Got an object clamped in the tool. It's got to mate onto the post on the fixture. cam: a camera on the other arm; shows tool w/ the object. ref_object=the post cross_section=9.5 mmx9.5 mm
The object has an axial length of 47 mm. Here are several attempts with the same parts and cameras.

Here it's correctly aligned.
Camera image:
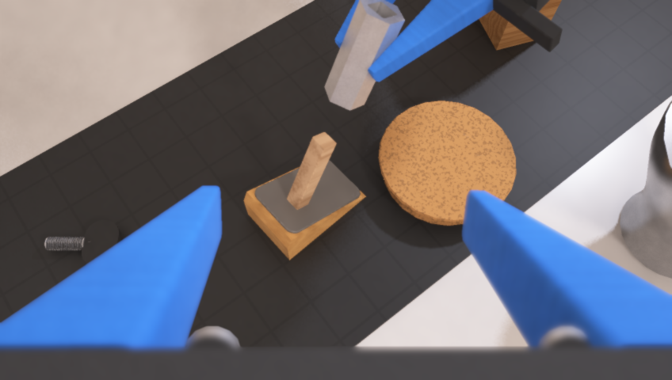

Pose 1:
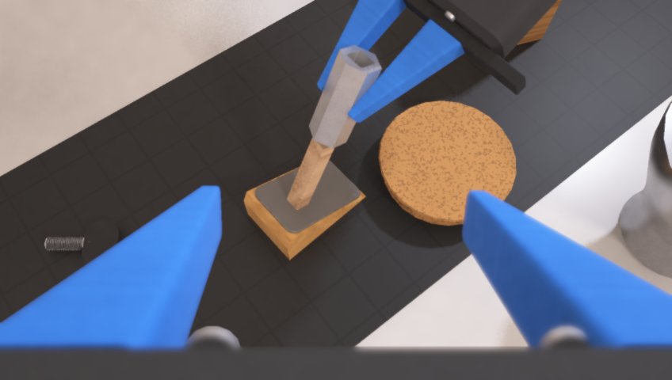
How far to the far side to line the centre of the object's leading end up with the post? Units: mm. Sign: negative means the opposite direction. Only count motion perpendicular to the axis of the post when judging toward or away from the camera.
0.1
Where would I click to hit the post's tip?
x=324, y=140
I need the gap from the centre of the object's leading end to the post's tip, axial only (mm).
4.5 mm

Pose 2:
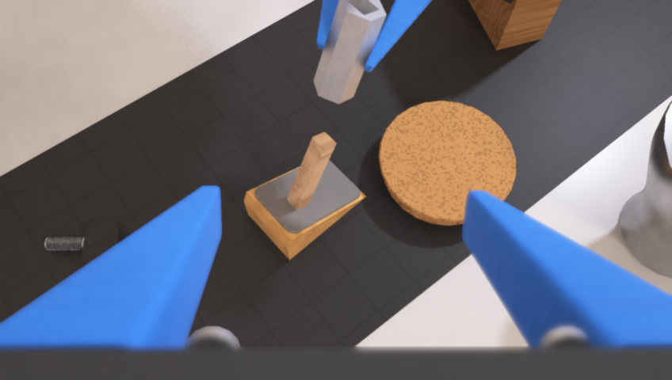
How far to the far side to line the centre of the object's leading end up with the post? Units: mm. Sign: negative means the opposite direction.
-3.5
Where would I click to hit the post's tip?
x=324, y=140
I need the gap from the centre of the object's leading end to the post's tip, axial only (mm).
28.1 mm

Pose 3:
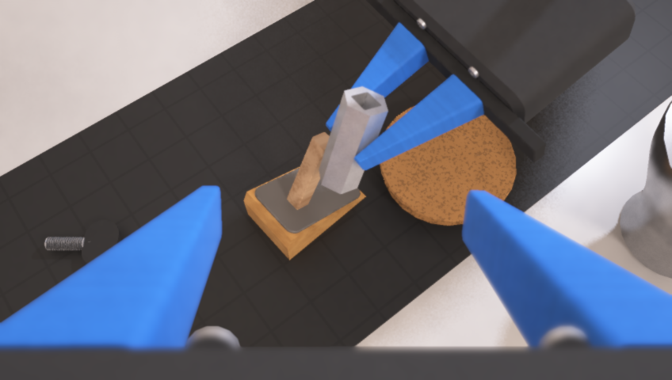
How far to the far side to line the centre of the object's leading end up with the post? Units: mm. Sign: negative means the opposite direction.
23.1
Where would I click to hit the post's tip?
x=324, y=140
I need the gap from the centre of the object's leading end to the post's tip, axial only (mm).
1.0 mm

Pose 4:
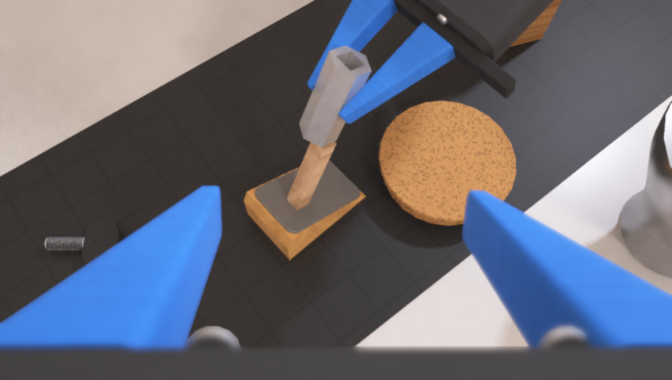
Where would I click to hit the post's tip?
x=324, y=140
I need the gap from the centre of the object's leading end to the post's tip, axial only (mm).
3.5 mm
